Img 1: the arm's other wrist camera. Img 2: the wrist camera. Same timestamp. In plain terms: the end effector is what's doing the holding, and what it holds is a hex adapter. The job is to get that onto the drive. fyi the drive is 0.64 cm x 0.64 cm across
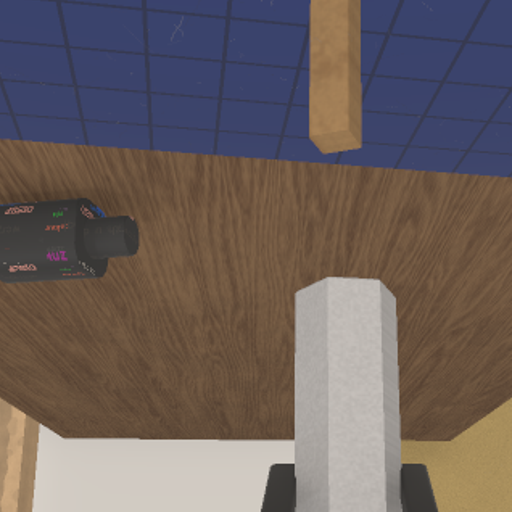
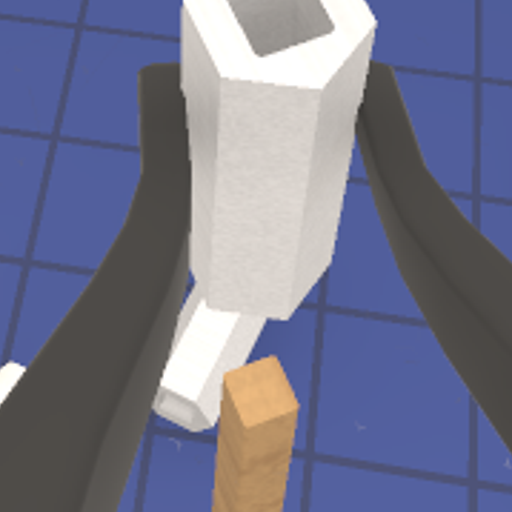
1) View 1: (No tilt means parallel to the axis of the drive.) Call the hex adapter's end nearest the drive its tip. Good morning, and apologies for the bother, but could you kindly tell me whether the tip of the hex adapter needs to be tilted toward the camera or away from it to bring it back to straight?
Toward

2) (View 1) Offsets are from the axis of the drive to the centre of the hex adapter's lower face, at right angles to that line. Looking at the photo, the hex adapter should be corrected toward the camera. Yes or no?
Yes

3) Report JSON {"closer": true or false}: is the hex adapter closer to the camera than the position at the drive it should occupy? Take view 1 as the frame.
{"closer": false}

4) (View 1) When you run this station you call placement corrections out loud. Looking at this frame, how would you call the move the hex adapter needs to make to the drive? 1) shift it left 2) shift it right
1

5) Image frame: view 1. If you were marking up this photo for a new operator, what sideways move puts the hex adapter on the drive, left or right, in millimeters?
Left, 1.6 mm
